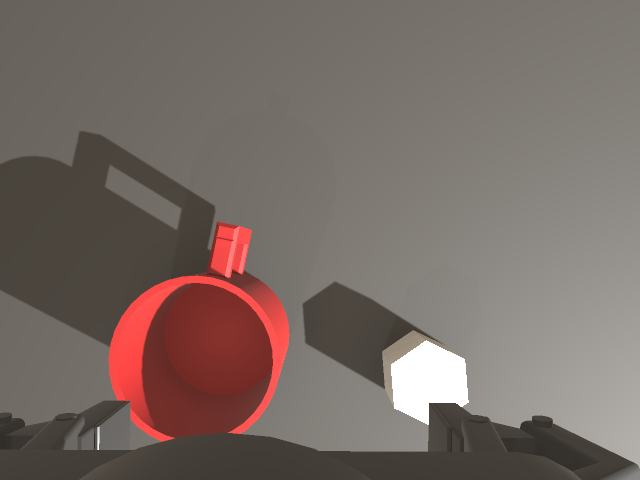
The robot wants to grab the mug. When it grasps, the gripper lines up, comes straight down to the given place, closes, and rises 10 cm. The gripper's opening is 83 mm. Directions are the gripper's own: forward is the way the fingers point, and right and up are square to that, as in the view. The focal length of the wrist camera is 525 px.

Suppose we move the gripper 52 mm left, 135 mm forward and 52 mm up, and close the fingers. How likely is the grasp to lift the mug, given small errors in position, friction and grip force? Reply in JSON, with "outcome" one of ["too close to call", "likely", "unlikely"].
{"outcome": "likely"}

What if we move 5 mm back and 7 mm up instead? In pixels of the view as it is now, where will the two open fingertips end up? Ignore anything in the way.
(124, 408) and (432, 409)

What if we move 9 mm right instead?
(163, 427) and (461, 429)
